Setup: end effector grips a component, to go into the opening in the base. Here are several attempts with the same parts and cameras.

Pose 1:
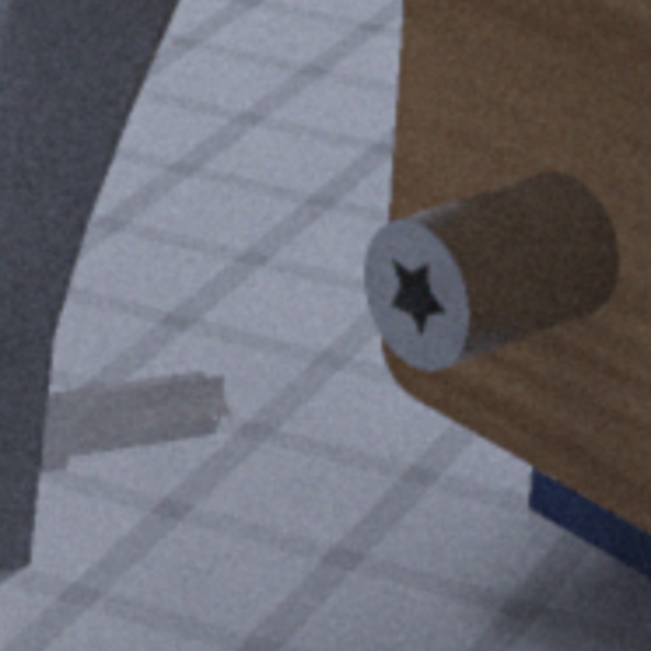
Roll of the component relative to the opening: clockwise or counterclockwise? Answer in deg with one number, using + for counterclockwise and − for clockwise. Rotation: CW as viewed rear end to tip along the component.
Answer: 0
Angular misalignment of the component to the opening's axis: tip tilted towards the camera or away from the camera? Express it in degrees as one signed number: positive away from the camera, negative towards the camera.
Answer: -2
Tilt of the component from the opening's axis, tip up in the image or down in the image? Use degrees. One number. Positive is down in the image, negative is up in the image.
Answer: 9
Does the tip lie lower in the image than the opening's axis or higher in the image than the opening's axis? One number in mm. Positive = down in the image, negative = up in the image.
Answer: 2
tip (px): [214, 400]
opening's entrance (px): [415, 295]
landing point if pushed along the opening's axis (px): [343, 355]
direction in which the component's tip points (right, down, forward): [0.82, -0.14, 0.56]
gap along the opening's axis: 12 mm

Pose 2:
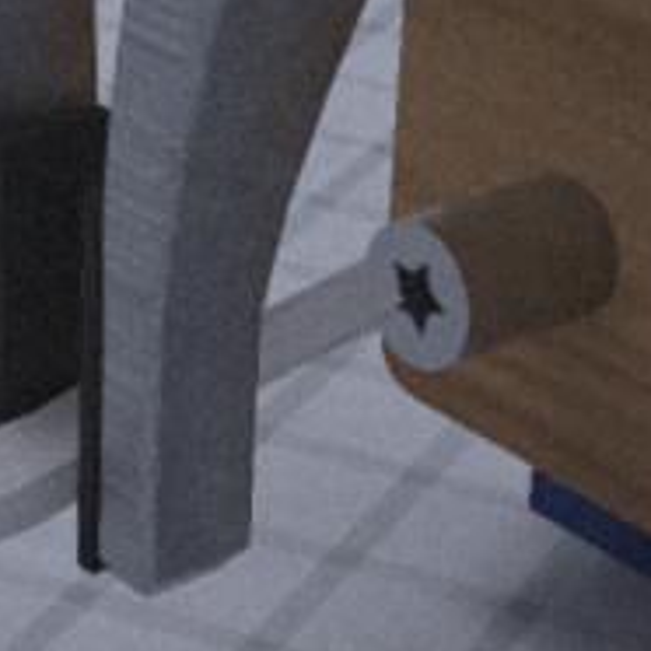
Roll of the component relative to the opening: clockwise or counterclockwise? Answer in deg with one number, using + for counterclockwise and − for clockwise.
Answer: 0
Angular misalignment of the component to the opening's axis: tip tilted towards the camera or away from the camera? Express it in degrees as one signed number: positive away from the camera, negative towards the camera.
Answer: -18
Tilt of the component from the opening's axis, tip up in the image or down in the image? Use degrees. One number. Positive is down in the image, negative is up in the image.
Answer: -8
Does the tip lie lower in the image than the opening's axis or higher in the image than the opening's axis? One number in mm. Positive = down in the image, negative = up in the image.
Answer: -1
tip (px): [385, 285]
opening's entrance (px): [415, 295]
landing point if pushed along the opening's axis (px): [458, 261]
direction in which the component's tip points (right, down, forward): [0.84, -0.45, 0.31]
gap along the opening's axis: 7 mm

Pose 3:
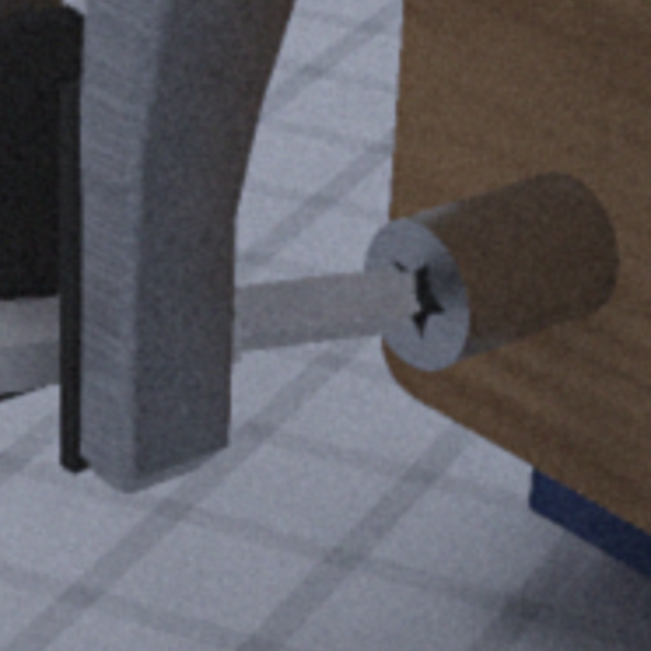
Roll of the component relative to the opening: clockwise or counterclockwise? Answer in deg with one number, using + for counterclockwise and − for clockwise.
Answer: 1
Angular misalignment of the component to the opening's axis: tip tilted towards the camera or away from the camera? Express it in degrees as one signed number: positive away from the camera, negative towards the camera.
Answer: -14
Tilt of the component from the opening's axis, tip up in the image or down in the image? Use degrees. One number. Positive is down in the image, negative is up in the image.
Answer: 11
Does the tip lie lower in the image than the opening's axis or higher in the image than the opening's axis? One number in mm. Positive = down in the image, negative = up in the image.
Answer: 0
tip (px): [407, 296]
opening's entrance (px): [415, 295]
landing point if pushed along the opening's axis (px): [427, 289]
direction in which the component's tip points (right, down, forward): [0.91, -0.13, 0.38]
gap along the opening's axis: 2 mm

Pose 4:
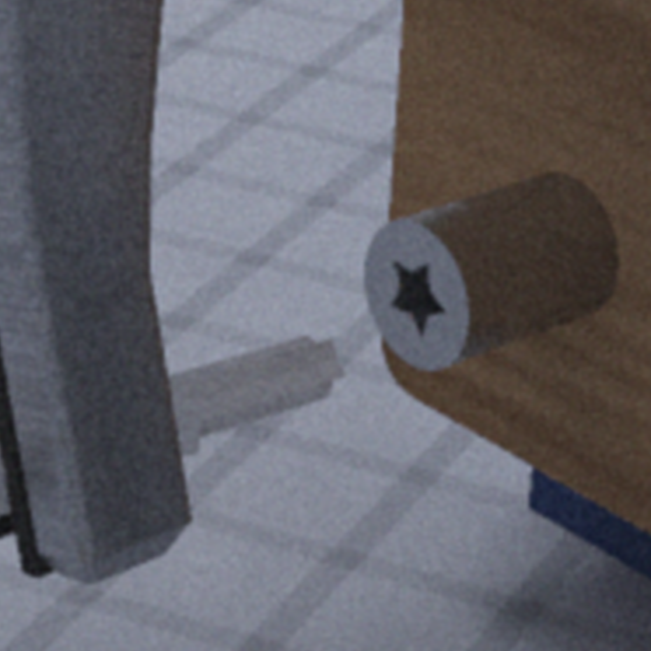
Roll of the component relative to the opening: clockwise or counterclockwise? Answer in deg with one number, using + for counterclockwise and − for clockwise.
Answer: 1
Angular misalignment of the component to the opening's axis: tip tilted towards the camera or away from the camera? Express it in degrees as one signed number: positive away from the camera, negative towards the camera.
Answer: 1
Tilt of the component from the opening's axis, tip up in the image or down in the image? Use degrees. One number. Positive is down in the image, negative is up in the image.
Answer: 2
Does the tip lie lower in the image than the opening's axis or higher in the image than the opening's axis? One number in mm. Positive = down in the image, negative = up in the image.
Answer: 2
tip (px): [325, 363]
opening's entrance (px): [415, 295]
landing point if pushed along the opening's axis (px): [413, 332]
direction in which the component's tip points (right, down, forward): [0.75, -0.24, 0.61]
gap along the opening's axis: 8 mm

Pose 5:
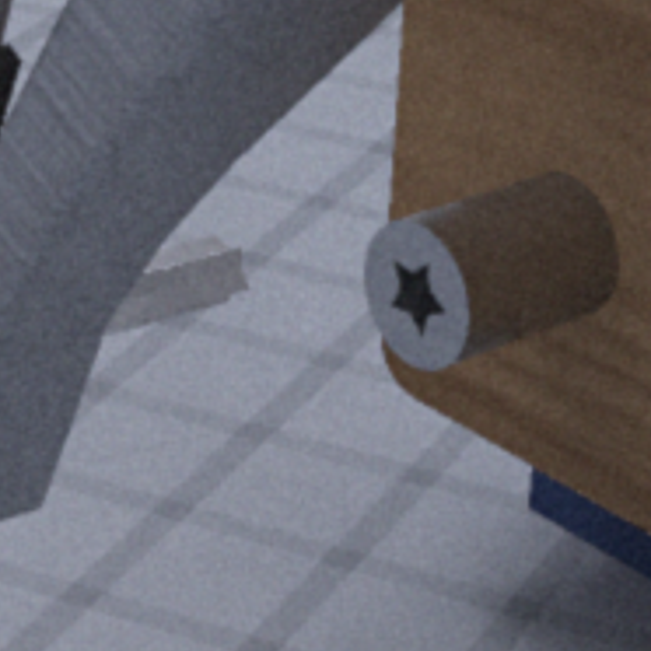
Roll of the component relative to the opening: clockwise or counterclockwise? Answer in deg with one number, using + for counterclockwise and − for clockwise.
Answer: -14
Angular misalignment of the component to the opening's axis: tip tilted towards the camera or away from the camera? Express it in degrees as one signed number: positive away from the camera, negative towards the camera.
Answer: -1
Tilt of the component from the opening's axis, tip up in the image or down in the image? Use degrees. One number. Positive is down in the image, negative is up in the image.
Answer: 2
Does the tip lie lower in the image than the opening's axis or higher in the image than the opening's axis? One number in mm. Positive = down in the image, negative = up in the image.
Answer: -6
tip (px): [229, 267]
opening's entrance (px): [415, 295]
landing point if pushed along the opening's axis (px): [413, 209]
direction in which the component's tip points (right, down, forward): [0.77, -0.26, 0.58]
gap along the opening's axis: 16 mm

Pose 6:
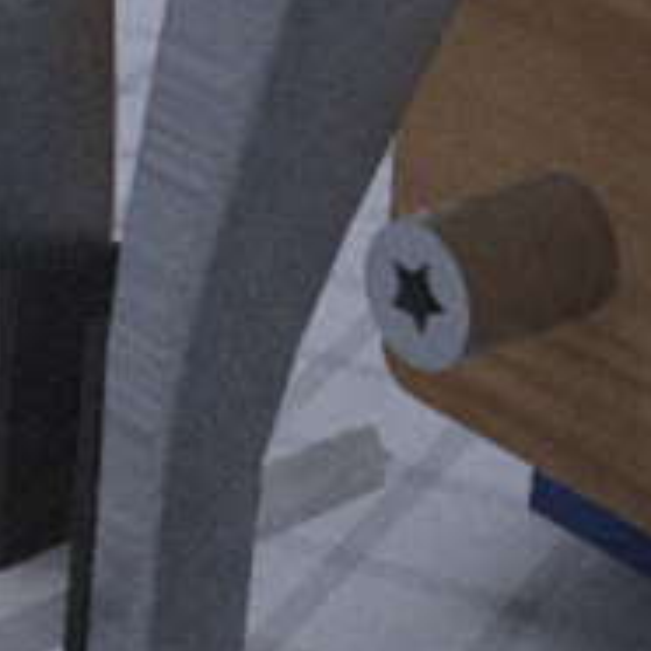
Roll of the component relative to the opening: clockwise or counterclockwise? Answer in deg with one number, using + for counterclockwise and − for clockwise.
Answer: 14
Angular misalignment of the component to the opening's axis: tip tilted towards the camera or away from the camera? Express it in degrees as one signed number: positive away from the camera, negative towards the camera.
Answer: -4
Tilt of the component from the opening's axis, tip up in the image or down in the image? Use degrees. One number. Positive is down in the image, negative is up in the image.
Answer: -3
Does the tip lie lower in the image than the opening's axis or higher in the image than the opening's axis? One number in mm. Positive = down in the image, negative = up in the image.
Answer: 9
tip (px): [373, 451]
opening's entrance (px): [415, 295]
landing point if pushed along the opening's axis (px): [495, 405]
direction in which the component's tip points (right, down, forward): [0.77, -0.35, 0.54]
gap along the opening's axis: 11 mm
